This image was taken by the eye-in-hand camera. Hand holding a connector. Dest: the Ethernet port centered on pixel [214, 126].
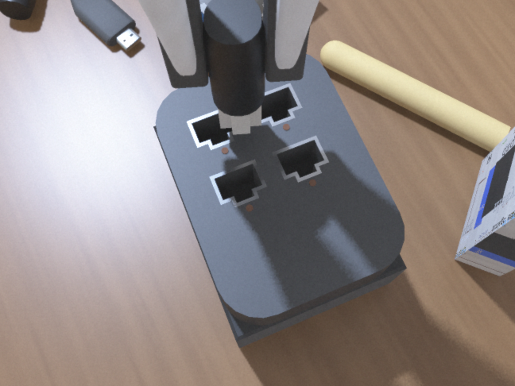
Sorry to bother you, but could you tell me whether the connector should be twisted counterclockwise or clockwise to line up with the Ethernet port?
Counterclockwise
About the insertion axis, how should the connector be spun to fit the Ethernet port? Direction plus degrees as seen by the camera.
CCW 18.3°
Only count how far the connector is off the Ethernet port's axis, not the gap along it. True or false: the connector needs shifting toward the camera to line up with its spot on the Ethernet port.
False
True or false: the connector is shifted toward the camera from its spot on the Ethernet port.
True
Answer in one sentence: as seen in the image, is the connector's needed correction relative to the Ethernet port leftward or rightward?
Its needed correction is leftward.
